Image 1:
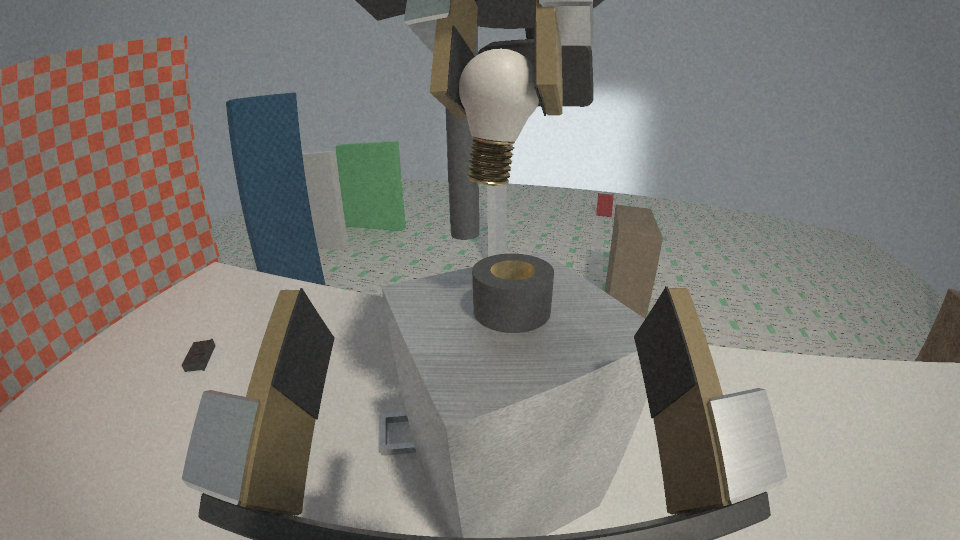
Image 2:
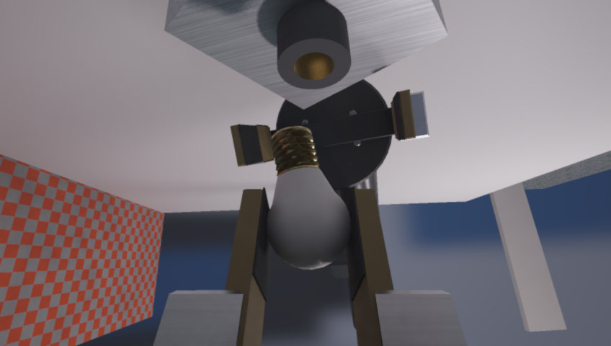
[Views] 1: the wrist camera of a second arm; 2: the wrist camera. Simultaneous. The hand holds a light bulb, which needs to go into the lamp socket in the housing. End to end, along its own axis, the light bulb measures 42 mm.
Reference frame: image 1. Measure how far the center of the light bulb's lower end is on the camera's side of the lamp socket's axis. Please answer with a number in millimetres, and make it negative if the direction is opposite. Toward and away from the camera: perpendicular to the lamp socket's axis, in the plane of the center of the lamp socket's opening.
-5.0
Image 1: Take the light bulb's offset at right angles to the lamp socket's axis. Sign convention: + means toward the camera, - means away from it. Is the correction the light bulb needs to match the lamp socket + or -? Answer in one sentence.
The correction is +.
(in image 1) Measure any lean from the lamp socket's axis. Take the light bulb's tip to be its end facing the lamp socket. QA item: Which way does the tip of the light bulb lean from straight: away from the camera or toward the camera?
The tip leans 2° away from the camera.
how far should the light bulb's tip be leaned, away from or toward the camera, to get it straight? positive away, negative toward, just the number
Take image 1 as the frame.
-2°
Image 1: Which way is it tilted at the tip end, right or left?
left
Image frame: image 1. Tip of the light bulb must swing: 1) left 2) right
2
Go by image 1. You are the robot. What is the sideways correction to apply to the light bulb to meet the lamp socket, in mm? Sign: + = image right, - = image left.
+8.3 mm
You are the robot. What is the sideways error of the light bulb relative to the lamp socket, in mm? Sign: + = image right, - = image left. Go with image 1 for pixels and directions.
-8.3 mm
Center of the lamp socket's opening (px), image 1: (513,269)
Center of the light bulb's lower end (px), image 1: (487,180)
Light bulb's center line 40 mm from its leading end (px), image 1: (504,55)
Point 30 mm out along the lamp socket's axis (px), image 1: (514,181)
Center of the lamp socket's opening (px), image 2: (314,67)
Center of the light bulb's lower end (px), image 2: (291,135)
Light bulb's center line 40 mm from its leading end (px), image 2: (315,261)
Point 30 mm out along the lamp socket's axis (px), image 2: (318,140)
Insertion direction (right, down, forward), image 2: [-0.04, -0.95, 0.31]
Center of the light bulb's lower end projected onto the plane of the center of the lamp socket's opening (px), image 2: (289,62)
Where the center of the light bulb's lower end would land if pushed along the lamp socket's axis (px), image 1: (489,263)
